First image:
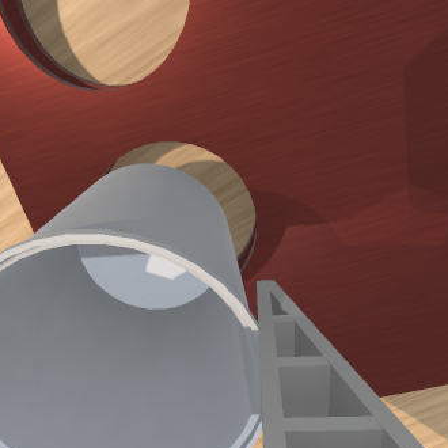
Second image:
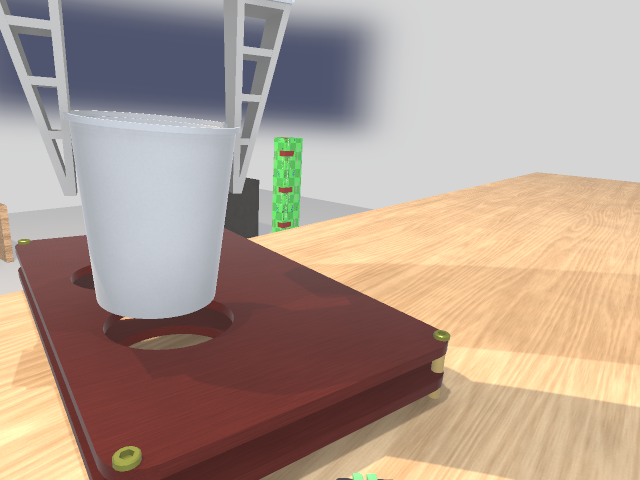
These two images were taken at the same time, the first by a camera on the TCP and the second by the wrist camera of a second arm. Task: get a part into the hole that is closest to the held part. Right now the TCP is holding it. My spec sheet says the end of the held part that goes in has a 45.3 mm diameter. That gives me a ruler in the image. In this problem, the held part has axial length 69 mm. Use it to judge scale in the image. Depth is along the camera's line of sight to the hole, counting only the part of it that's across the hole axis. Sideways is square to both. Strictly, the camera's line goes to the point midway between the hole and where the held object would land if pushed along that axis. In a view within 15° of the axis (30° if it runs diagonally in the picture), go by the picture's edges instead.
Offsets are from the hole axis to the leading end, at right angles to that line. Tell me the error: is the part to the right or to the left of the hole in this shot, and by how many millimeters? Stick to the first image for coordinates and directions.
To the left, 4 millimeters

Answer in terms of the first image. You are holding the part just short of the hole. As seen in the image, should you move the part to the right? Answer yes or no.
Yes

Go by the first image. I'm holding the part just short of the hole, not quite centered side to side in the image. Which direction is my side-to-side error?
Leftward.

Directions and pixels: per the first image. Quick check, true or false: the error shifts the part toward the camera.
False

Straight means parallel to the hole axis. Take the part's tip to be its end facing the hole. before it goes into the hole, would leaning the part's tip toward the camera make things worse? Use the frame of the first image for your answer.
yes

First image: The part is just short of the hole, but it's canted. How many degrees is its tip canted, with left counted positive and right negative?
+3°

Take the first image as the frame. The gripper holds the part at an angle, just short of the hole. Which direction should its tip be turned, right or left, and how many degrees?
Right, 3 degrees

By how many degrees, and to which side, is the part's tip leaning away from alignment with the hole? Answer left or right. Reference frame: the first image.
3 degrees, left
